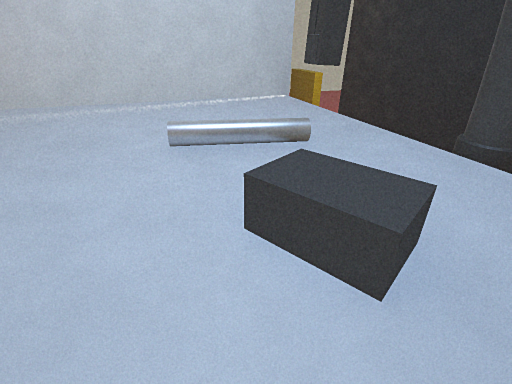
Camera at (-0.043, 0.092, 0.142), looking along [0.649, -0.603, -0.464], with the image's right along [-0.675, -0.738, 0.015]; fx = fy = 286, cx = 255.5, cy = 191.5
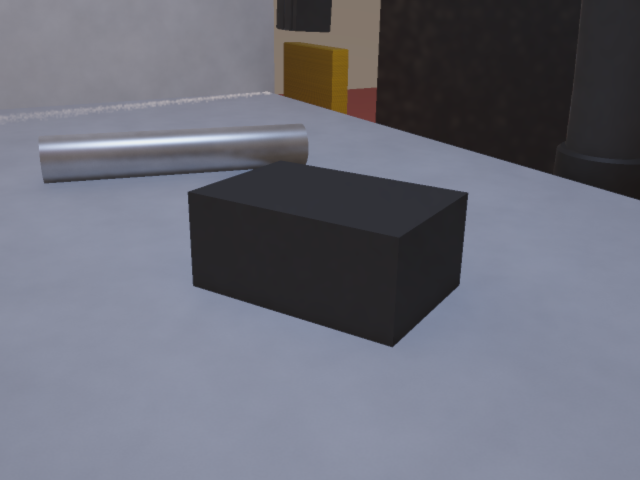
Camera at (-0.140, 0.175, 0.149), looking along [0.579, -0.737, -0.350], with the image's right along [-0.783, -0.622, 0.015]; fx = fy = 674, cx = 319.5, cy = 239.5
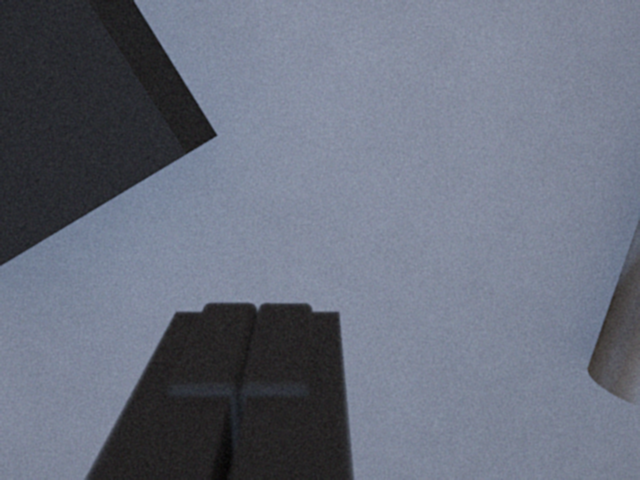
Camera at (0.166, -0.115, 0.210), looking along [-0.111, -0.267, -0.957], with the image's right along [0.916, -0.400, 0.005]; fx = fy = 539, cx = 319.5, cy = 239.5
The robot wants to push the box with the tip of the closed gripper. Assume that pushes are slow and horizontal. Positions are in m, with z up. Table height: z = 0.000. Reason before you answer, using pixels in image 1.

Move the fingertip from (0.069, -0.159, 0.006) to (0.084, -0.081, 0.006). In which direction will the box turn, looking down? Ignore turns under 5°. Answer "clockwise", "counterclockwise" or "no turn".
Center of mass: (332, 208)
Path: (363, 196) to (302, 218)
Looking along the push, its line passes 0.024 m right of the center of mass.
Pushing on the right turns it counterclockwise.
Answer: counterclockwise
